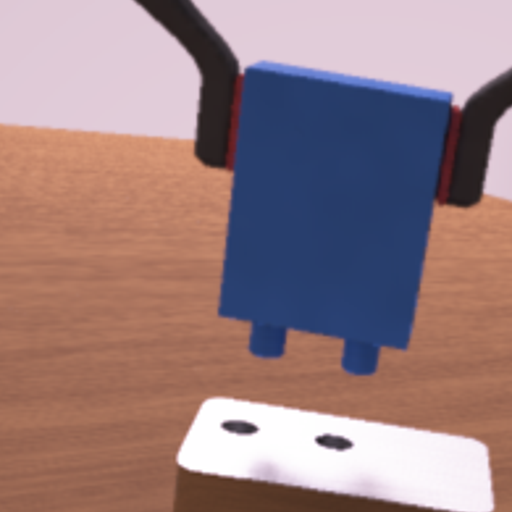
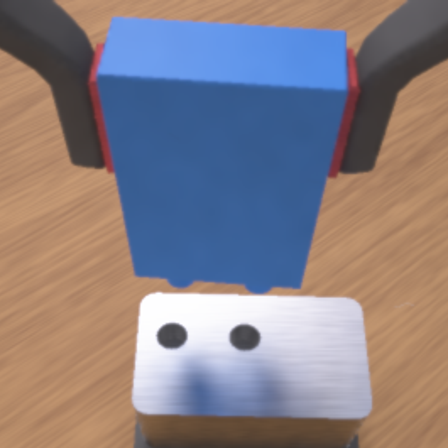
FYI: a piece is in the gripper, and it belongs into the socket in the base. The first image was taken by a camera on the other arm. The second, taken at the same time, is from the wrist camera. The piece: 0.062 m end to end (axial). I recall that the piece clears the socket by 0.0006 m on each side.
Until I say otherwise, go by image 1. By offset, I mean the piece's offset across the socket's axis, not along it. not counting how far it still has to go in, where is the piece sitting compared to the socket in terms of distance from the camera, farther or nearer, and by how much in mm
farther, 8.5 mm

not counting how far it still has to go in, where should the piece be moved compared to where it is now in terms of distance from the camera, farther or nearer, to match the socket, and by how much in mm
nearer, 8.5 mm

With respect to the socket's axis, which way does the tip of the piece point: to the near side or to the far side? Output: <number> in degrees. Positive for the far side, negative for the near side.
0

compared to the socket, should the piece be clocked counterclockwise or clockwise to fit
counterclockwise

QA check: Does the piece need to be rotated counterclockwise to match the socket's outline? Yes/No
Yes

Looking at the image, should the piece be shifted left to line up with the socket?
Yes

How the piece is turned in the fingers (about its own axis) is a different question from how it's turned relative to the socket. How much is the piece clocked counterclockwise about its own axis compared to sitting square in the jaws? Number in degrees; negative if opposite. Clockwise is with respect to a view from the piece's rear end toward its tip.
-4
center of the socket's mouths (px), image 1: (286, 434)
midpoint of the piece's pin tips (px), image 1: (312, 361)
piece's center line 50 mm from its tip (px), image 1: (343, 139)
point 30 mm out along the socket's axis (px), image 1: (304, 307)
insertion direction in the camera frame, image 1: [-0.15, 0.92, 0.37]
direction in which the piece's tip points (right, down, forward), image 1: [-0.15, 0.92, 0.37]
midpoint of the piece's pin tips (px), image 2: (219, 280)
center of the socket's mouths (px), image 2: (208, 336)
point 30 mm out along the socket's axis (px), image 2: (207, 269)
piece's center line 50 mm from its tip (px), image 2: (223, 116)
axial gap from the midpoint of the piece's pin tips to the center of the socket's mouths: 14.9 mm
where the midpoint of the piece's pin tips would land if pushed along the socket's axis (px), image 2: (218, 311)
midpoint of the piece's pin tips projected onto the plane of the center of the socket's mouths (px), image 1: (303, 422)

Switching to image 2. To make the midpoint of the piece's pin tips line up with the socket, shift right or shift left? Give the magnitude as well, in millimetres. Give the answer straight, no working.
left, 3.0 mm

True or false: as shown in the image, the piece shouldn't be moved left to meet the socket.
False
